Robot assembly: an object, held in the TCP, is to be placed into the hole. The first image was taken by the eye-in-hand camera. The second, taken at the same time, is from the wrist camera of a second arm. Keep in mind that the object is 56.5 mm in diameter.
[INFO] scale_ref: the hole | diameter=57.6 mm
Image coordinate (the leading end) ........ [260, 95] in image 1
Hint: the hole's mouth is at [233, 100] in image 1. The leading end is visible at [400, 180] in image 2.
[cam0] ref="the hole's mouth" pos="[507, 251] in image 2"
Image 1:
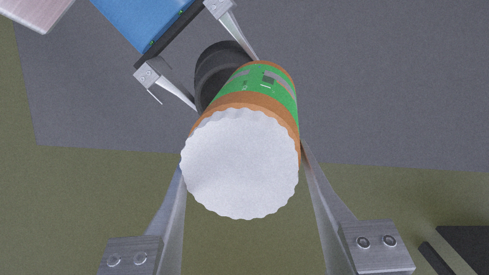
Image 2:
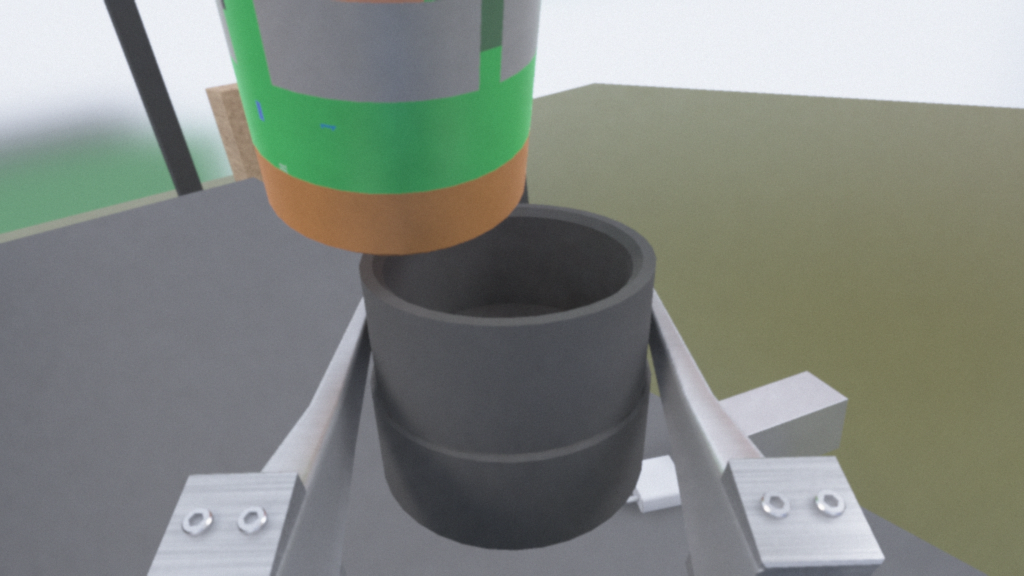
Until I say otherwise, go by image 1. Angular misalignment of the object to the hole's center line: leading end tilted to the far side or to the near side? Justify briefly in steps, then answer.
Leading end at [260, 95]
50 mm back along its center line: [253, 117]
If it were straight, that would be at [272, 128]
The difference has a component of 13.3 px to the near side
At about 1.25 px/mm, that's 13.3 / 1.25 = 10.6 mm
Its back end leans asin(10.6 / 50) = 12° that way, so its leading end points to the far side
Answer: Far side
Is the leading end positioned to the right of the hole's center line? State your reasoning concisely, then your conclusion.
Leading end at [260, 95], hole at [233, 100]
Gap along the axis ≈ 16.0 mm
Pushed straight in, it lands at [257, 86]
Its miss has a component of 27.0 px right
Scale that way ≈ 1.15 px/mm
Offset = 27.0 / 1.15 = 23.5 mm
Answer: Yes
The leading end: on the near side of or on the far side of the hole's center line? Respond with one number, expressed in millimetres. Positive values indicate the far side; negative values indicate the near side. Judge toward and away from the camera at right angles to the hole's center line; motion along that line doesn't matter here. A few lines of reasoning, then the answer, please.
Image 1: leading end at [260, 95], hole at [233, 100]
Image 2: leading end at [400, 180], hole at [507, 251]
Let g be the gap along the axis, d the offset away from image 1's camera, and s the offset to the right in image 1
s ≈ 23.5 mm
In image 1 it looks -0.4 mm out along the axis: 0.47 g + 0.88 d - 0.09 s = -0.4
In image 2 it looks 16.7 mm out along the axis: 0.92 g + 0.35 d + 0.19 s = 16.7
Solving: g = 15.8 mm, d = -6.5 mm
Answer: -6.5
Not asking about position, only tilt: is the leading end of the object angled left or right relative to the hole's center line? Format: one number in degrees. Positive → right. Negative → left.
12
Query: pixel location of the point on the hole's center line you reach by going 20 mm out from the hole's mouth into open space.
[235, 111]
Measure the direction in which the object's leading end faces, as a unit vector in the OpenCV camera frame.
[0.14, -0.43, 0.89]
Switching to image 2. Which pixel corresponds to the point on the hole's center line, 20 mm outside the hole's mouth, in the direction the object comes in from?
[505, 166]
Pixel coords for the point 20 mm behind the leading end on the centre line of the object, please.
[393, 96]
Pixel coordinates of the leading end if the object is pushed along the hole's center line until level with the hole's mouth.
[407, 245]
